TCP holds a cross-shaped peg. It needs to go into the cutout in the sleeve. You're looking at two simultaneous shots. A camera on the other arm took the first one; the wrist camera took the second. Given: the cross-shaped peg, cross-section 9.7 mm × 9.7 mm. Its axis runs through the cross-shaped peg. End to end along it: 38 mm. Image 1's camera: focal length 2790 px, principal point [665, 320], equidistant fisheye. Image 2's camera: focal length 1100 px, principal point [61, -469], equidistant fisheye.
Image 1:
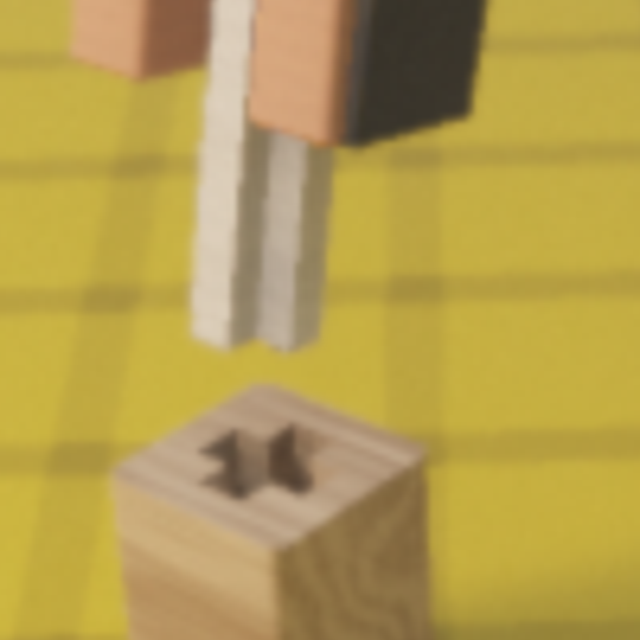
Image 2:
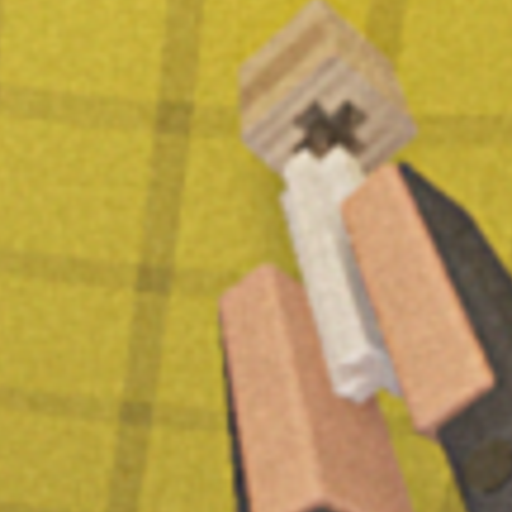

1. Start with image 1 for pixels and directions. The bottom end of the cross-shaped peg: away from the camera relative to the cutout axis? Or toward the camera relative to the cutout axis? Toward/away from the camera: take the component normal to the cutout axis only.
Toward
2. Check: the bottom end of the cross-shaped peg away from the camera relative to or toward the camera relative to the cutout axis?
Toward
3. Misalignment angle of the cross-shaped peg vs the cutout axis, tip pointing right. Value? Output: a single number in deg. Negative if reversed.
-8
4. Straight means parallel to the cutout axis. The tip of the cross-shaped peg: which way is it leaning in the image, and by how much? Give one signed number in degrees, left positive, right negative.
8°
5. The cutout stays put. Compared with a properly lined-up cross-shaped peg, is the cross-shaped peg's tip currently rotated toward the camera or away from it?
The tip is rotated 7° toward the camera.
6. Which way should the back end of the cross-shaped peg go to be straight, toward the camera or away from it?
Toward the camera, by 7°.
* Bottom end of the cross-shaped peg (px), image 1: [254, 334]
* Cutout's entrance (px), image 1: [268, 461]
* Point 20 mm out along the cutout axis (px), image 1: [251, 227]
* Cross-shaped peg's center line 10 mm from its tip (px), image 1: [264, 205]
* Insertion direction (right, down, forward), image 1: [-0.01, 0.88, 0.48]
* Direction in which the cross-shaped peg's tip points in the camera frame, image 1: [-0.12, 0.93, 0.36]
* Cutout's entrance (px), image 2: [329, 135]
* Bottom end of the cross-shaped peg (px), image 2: [317, 174]
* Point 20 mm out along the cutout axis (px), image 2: [344, 203]
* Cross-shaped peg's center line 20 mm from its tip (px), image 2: [350, 271]
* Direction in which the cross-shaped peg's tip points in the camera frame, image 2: [0.02, -0.03, 1.00]
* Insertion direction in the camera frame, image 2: [0.14, 0.10, 0.99]
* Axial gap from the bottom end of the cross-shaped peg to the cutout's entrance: 1.27 cm
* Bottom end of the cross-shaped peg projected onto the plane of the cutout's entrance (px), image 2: [310, 133]
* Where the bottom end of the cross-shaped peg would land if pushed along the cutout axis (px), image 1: [265, 480]
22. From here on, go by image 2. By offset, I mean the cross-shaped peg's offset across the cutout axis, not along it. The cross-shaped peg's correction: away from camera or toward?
Away from the camera.
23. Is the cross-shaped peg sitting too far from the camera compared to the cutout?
No
